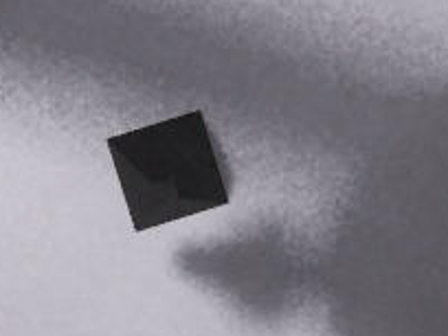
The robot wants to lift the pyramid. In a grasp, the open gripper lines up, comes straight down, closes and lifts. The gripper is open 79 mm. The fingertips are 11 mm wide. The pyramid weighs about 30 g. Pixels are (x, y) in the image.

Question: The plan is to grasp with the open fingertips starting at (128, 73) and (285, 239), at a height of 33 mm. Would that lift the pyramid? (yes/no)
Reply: no
